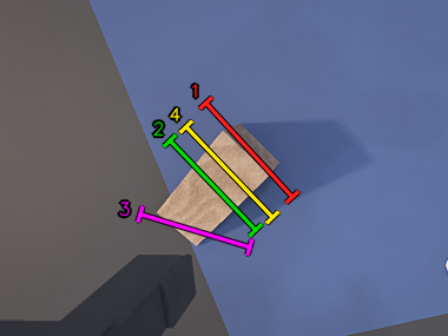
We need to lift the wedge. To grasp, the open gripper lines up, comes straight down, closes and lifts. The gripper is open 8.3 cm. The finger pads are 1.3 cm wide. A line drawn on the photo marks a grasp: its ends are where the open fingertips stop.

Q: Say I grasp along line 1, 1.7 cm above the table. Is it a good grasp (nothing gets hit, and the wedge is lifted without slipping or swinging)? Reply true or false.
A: true
